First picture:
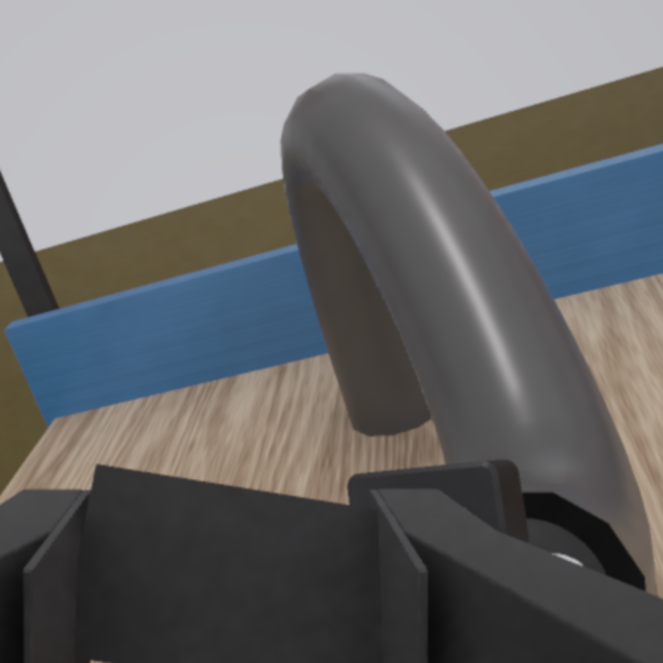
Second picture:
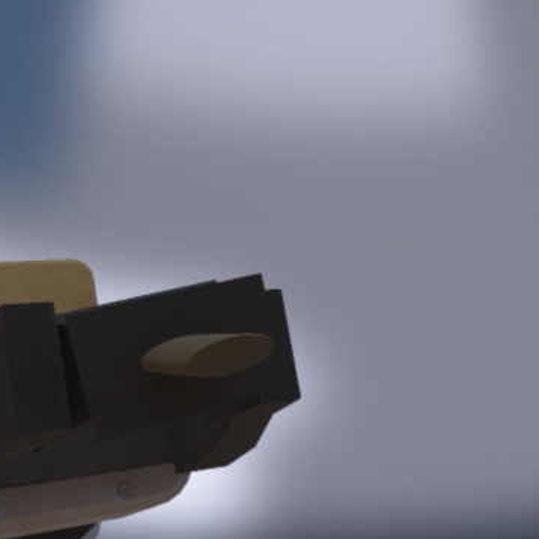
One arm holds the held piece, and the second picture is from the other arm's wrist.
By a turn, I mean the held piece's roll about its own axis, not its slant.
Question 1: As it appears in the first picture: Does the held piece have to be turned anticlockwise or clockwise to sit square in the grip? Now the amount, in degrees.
9° anticlockwise

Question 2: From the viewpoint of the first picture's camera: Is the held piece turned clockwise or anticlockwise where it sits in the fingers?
clockwise

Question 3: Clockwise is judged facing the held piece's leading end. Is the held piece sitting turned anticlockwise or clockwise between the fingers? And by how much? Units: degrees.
9° anticlockwise

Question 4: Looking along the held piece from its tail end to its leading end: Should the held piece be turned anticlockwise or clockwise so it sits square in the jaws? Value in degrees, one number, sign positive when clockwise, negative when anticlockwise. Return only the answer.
-9
